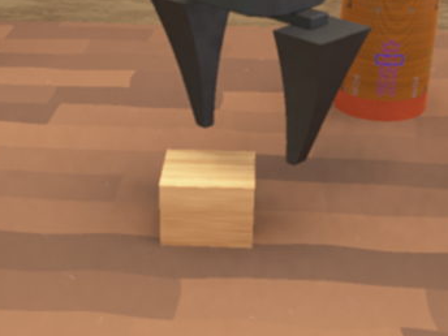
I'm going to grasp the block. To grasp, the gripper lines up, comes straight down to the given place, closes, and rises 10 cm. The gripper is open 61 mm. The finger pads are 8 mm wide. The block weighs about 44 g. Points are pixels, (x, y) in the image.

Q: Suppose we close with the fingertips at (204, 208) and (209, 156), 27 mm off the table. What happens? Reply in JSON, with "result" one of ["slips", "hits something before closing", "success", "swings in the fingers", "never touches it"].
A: {"result": "success"}
